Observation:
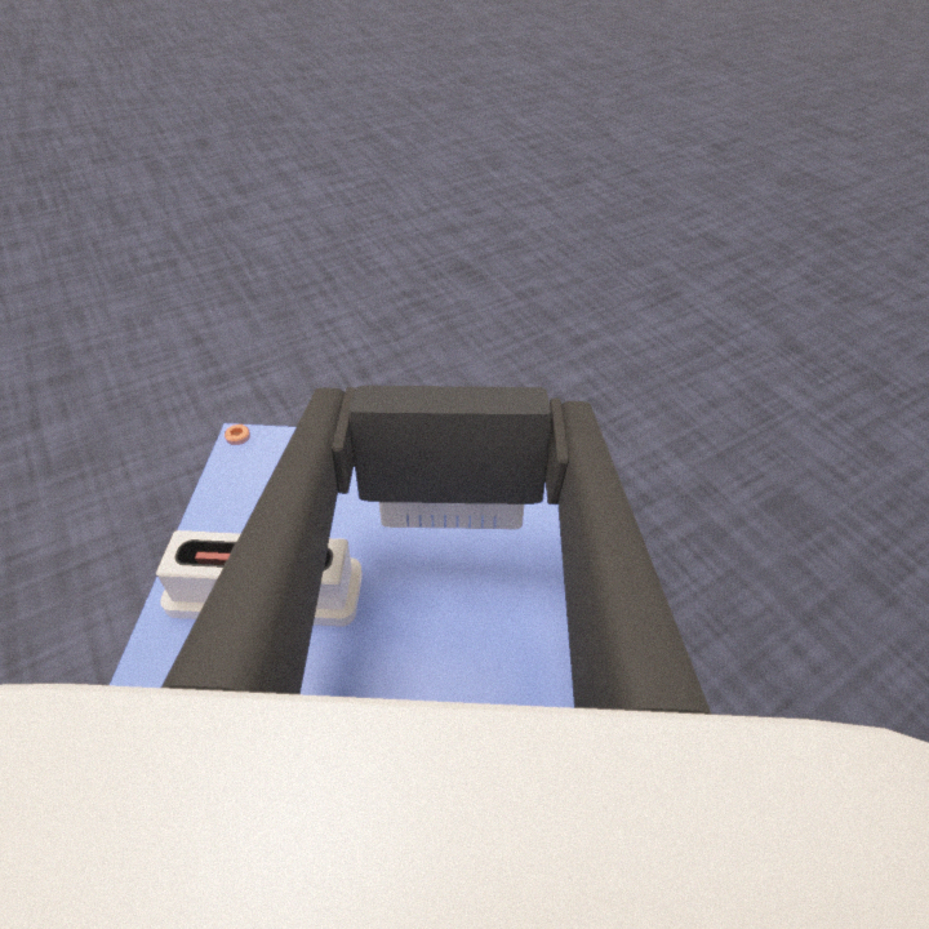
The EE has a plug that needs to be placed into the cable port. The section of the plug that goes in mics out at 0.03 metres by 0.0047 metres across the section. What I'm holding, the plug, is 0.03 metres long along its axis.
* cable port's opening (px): (254, 555)
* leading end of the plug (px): (451, 521)
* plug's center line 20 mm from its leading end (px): (450, 444)
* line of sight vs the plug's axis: 47°
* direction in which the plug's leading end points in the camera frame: [0.00, 0.80, 0.60]
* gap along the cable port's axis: 2 mm
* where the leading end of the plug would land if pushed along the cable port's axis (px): (451, 528)
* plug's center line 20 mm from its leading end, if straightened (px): (455, 455)

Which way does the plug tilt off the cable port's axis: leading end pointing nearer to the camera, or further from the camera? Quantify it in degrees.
10° nearer

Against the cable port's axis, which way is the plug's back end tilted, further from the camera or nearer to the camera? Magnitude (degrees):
10° further
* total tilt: 10°
